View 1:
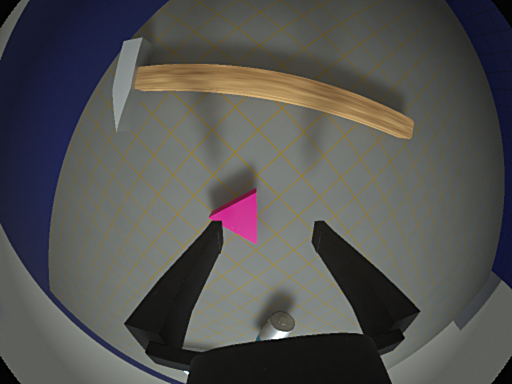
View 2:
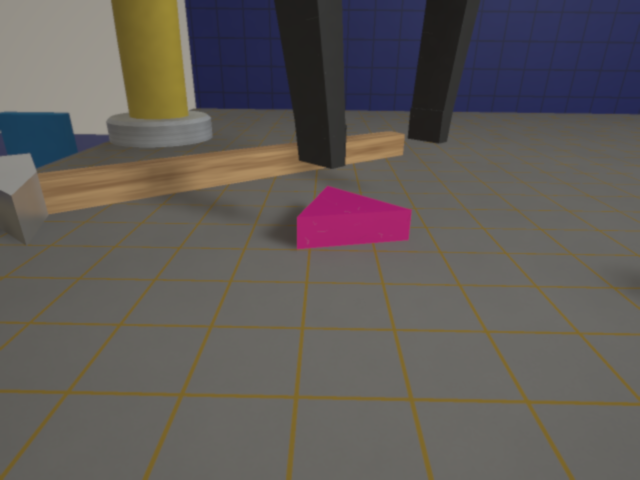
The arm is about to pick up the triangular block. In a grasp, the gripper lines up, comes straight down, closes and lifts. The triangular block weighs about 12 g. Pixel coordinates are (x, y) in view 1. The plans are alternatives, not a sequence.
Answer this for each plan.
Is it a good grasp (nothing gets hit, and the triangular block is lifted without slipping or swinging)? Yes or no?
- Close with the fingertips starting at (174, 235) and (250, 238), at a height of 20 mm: No
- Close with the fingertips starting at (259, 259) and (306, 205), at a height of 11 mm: No
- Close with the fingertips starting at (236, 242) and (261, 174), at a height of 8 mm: Yes
